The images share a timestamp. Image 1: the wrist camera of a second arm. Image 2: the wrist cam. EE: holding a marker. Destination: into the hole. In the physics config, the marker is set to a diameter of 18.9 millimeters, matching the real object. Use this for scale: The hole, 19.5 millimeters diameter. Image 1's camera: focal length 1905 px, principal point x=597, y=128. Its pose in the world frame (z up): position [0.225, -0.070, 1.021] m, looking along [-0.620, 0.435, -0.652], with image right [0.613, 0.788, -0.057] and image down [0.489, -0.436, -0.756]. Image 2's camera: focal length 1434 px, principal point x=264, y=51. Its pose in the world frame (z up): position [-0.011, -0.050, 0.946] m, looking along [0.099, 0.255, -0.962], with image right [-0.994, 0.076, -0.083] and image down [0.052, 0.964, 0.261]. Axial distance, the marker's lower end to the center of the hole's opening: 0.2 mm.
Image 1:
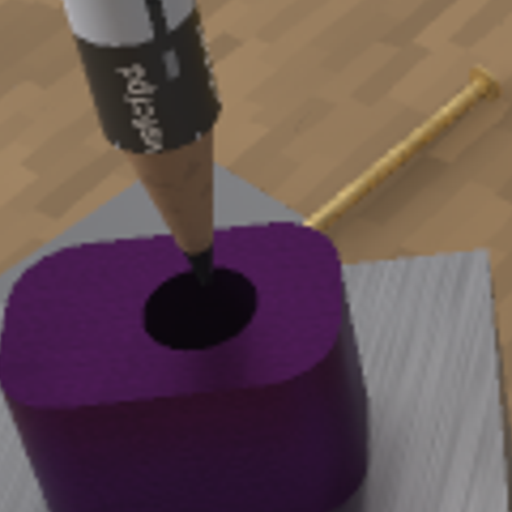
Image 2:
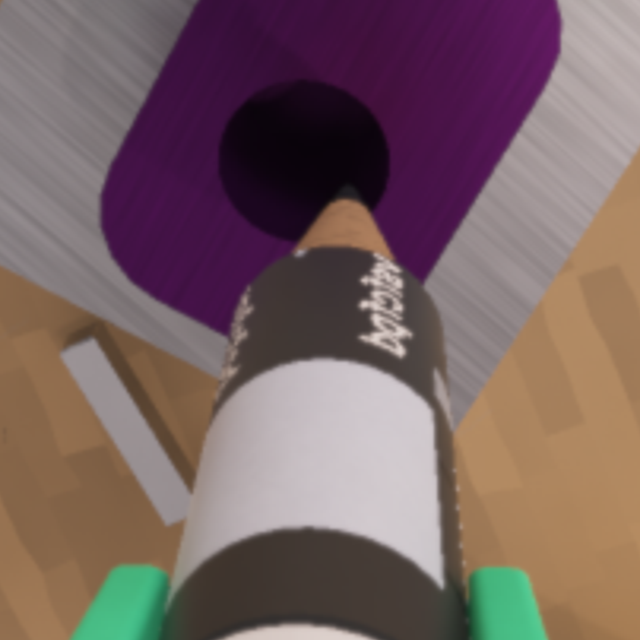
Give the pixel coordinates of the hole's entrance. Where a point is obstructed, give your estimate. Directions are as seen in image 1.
x=200, y=307
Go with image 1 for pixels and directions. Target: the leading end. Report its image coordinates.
x=206, y=280
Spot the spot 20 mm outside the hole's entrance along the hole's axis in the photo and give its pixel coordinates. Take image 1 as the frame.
x=176, y=221
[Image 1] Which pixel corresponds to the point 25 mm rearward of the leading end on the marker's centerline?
x=177, y=172
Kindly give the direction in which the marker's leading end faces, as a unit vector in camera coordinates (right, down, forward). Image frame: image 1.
[0.06, 0.76, 0.65]
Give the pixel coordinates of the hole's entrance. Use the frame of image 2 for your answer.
x=303, y=162
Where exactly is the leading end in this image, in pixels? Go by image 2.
x=348, y=193
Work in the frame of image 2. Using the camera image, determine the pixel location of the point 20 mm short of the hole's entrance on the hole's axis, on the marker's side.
x=292, y=229
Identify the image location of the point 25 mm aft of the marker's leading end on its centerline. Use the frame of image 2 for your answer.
x=341, y=286
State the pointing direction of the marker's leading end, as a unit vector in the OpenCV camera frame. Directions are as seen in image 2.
[0.08, -0.26, 0.96]
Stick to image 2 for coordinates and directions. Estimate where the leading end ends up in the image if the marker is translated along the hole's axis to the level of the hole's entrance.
x=348, y=193
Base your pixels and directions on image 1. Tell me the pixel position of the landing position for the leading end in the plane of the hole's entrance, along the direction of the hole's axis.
x=206, y=281
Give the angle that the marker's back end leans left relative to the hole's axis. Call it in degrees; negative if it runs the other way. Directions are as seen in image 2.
0
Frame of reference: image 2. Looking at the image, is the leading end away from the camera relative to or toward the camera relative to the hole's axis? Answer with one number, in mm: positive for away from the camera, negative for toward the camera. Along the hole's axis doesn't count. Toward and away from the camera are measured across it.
3.0
